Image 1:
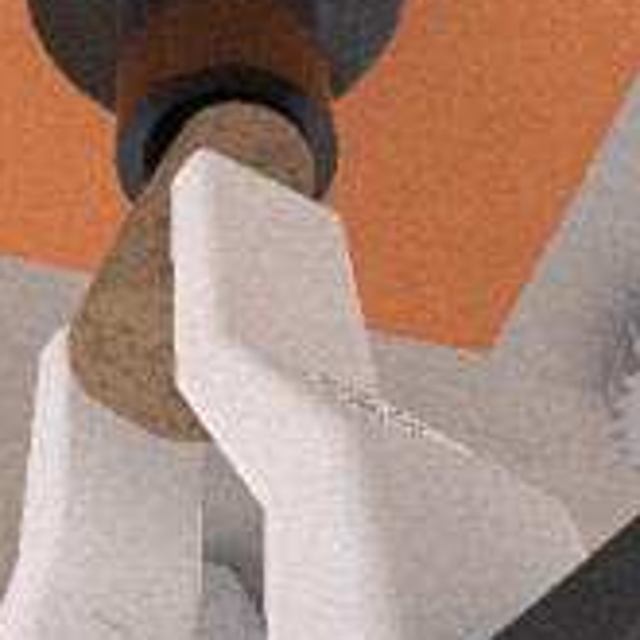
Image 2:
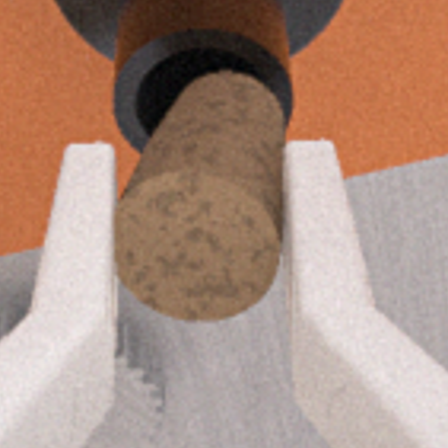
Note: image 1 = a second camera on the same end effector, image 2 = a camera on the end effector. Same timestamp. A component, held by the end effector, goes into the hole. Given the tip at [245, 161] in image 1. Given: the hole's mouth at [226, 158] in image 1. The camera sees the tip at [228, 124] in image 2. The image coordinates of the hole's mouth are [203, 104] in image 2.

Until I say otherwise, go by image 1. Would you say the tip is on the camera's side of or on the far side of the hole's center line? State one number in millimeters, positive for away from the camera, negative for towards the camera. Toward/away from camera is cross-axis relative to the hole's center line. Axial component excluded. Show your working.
Image 1: tip at [245, 161], hole at [226, 158]
Image 2: tip at [228, 124], hole at [203, 104]
Let g be the gap along the axis, d the offset away from image 1's camera, and s the offset to the right in image 1
s ≈ 2.0 mm
In image 1 it looks 0.4 mm out along the axis: 0.59 g + 0.8 d - 0.01 s = 0.4
In image 2 it looks 3.4 mm across the axis (right is positive): -0.82 d + 0.58 s = 3.4
Solving: g = 4.4 mm, d = -2.7 mm
So: -2.7
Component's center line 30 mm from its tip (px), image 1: [174, 351]
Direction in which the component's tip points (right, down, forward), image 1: [0.24, -0.62, 0.74]
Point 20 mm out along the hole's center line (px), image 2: [205, 202]
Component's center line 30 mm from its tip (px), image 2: [196, 238]
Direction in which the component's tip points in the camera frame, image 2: [0.13, -0.44, 0.89]
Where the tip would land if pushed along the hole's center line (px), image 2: [227, 104]
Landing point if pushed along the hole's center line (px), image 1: [244, 137]
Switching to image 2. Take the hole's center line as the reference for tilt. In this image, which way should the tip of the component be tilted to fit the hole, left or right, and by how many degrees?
Left, 9 degrees
